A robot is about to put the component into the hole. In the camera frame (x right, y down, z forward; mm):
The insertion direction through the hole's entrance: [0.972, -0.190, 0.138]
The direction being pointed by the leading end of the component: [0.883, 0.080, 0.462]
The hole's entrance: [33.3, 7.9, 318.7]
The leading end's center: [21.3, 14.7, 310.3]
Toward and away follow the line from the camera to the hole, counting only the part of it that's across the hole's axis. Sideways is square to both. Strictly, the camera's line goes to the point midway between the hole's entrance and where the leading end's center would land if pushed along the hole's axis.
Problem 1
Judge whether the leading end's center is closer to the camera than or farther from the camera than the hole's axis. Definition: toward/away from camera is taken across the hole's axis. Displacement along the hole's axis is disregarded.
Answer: Closer
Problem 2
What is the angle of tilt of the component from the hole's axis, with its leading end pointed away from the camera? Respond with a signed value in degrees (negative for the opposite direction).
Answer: 21.2
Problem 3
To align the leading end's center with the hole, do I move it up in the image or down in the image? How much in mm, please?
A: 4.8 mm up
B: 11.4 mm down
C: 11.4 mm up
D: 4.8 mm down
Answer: A
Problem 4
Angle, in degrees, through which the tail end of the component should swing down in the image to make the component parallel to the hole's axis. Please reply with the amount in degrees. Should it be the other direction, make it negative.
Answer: 13.3
